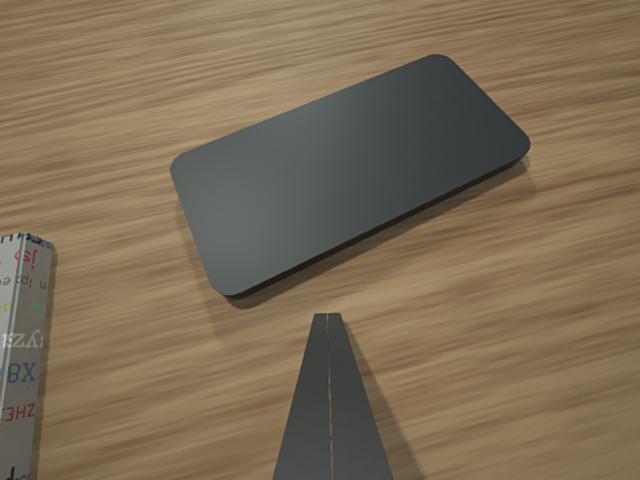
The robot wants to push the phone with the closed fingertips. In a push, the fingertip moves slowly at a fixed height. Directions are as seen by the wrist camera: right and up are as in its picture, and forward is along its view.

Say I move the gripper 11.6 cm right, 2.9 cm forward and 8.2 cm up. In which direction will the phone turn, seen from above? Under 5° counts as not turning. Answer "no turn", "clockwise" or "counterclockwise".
no turn

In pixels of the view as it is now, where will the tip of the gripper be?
(569, 128)

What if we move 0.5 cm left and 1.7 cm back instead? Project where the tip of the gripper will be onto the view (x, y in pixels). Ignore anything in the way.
(312, 332)
